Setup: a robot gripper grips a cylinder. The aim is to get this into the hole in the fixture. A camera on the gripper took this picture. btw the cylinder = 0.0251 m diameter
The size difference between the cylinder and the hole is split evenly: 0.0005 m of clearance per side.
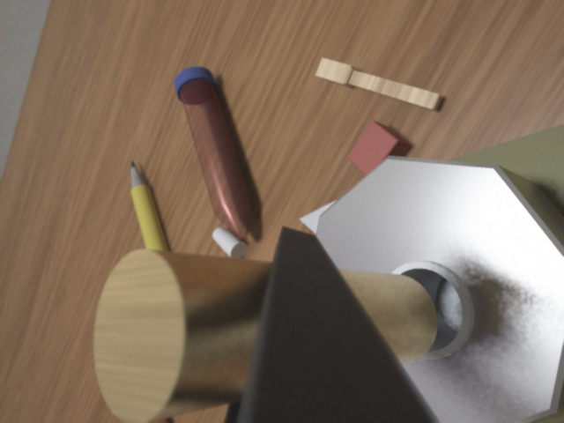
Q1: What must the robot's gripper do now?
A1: Swing the cylinder's back end 3.4 deg down in the image and 2.6 deg away from the camera, pivoting on its tip. Move the cylinder 1.2 mm up in the image and 0.7 mm away from the camera. Then push it straight in.

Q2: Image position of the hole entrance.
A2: (421, 309)

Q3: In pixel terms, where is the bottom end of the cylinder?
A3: (394, 318)

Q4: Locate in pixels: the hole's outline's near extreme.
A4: (460, 301)

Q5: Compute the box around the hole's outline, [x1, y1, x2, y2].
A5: [385, 268, 462, 351]

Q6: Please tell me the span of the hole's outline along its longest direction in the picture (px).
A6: 86

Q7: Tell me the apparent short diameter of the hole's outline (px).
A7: 74

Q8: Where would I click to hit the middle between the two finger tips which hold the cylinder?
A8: (274, 303)

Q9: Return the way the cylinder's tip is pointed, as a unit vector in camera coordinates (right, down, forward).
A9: [0.66, 0.16, 0.73]

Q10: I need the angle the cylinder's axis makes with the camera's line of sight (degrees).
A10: 27.5

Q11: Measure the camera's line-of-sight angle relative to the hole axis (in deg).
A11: 26.5

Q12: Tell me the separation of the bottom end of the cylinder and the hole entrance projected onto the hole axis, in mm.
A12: 18.9

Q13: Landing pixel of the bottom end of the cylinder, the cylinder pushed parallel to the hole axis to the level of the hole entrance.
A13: (424, 312)

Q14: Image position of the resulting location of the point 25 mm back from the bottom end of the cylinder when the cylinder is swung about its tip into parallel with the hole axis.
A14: (344, 327)
